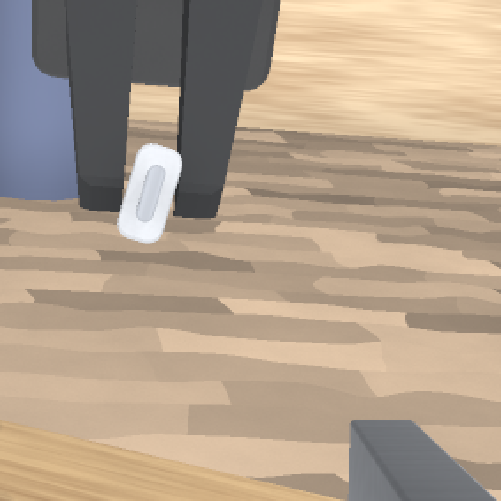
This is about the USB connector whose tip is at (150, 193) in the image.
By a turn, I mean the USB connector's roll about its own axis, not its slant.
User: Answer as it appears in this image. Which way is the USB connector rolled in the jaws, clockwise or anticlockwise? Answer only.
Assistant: clockwise
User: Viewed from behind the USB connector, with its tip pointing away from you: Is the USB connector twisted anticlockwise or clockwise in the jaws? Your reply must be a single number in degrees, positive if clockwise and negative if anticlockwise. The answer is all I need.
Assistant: -12
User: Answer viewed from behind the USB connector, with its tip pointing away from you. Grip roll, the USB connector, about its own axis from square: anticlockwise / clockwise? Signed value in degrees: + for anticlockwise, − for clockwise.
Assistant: 12
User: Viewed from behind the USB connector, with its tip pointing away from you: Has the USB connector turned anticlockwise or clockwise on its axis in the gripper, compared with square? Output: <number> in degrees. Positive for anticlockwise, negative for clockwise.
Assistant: 12
